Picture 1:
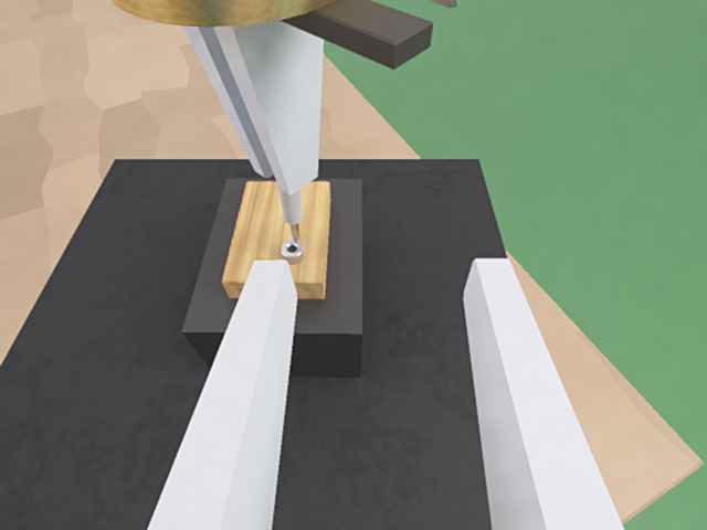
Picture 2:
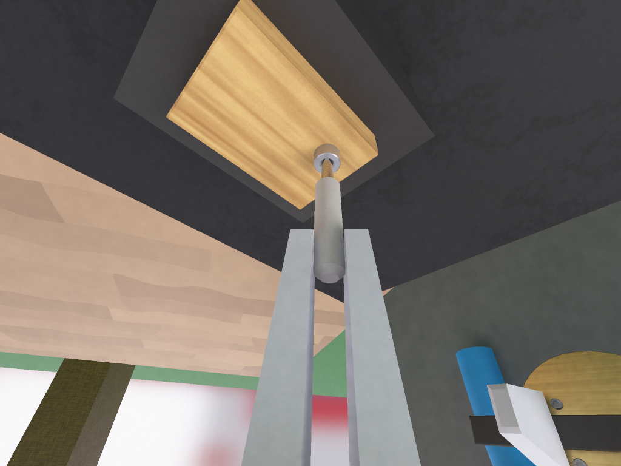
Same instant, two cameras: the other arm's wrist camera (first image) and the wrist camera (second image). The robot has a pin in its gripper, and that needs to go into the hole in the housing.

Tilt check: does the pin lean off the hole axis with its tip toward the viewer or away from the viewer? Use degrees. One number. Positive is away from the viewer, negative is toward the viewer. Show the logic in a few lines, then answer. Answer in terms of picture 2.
Tip at [326, 157]
50 mm back along its center line: [328, 251]
If it were straight, that would be at [328, 255]
The difference has a component of 3.3 px toward the viewer
At about 1.86 px/mm, that's 3.3 / 1.86 = 1.8 mm
Its tail end leans asin(1.8 / 50) = 2° that way, so its tip points away from the viewer
Answer: 2

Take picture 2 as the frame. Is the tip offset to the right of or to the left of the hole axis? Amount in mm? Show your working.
Tip at [326, 157], hole at [327, 164]
Gap along the axis ≈ 0.2 mm
Pushed straight in, it lands at [326, 157]
Its miss has a component of 0.1 px to the left
Scale that way ≈ 2.34 px/mm
Offset = 0.1 / 2.34 = 0.0 mm
Answer: 0.0 mm

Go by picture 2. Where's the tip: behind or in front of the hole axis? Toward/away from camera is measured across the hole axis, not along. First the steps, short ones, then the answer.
Picture 2: tip at [326, 157], hole at [327, 164]
Picture 1: tip at [297, 243], hole at [291, 248]
Let g be the gap along the axis, d the offset away from picture 2's camera, and s the offset to the right in picture 2
s ≈ 0.0 mm
In picture 2 it looks -2.9 mm out along the axis: 0.61 g + 0.79 d = -2.9
In picture 1 it looks 1.8 mm out along the axis: 0.64 g - 0.43 d - 0.64 s = 1.8
Solving: g = 0.2 mm, d = -3.8 mm
Answer: In front

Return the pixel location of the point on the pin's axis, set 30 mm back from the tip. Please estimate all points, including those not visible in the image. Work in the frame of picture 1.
[291, 201]

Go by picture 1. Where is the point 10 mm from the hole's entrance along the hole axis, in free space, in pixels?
[289, 235]

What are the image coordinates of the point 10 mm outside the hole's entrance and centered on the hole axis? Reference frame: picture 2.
[327, 179]

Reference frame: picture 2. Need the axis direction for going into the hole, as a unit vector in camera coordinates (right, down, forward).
[0.02, -0.78, 0.63]

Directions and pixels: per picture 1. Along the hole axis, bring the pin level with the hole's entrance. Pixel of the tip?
[297, 243]
